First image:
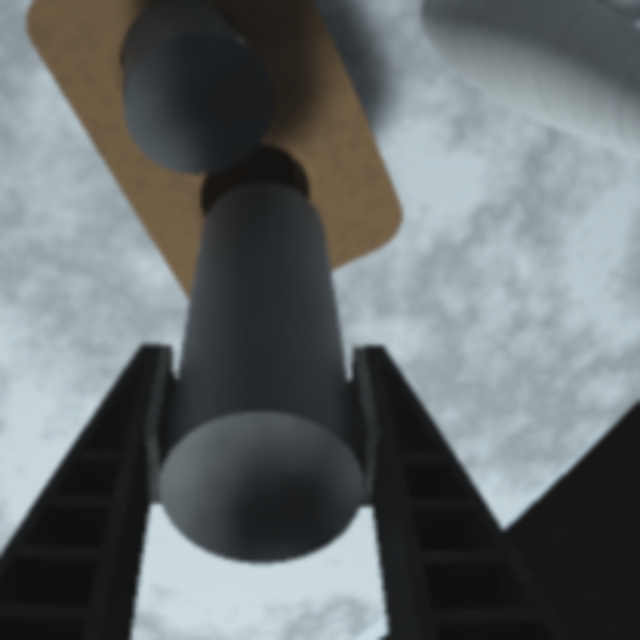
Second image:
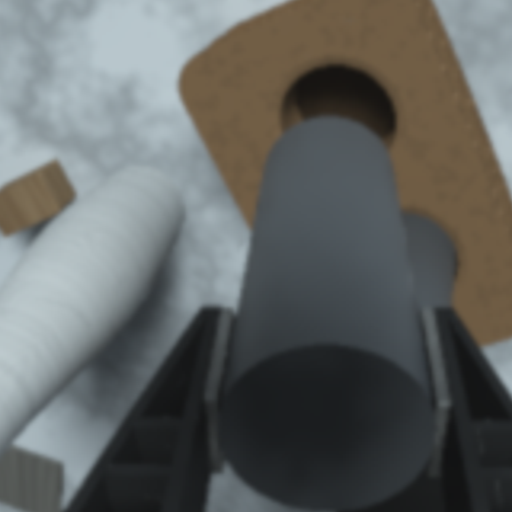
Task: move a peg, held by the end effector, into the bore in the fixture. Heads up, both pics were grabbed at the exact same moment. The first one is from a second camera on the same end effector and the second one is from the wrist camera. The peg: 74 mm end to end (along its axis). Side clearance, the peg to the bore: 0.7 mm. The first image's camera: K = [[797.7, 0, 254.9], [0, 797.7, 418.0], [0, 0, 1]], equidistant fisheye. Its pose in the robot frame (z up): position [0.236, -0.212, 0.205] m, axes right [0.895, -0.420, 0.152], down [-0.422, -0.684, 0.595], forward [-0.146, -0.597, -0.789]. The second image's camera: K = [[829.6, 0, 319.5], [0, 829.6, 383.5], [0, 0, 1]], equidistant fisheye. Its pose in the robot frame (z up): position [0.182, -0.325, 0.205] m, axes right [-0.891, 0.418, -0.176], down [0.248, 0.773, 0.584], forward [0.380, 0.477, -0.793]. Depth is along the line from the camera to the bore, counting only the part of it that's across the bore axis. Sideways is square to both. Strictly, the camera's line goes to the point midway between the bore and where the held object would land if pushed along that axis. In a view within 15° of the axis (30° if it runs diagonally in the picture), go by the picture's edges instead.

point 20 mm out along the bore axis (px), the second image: (321, 152)
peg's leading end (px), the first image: (263, 240)
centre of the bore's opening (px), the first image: (256, 197)
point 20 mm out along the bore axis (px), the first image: (270, 231)
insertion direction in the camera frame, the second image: [0.18, -0.58, 0.79]
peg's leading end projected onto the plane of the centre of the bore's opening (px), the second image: (350, 130)
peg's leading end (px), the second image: (328, 178)
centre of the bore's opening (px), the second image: (337, 121)
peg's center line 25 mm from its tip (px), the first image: (263, 299)
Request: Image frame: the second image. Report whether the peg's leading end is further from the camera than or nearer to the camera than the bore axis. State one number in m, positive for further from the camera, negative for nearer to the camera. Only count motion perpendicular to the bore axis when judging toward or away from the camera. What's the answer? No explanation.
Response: 0.0006
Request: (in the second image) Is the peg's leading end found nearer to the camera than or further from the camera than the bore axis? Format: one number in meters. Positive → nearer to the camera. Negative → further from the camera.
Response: -0.0006
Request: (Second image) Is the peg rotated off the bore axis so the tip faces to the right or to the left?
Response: left
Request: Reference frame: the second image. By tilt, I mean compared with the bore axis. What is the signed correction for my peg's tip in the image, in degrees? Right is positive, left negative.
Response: 9°
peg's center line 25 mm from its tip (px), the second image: (328, 237)
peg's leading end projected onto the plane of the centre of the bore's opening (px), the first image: (243, 190)
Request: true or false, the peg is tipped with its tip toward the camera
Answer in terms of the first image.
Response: false
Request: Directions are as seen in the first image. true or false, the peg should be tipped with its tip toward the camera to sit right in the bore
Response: true
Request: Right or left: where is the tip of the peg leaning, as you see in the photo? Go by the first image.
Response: right
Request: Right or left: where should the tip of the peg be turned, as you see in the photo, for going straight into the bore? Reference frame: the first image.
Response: left
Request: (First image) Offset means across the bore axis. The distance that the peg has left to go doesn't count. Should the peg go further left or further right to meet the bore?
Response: right
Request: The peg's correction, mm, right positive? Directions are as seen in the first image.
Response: 2.1 mm
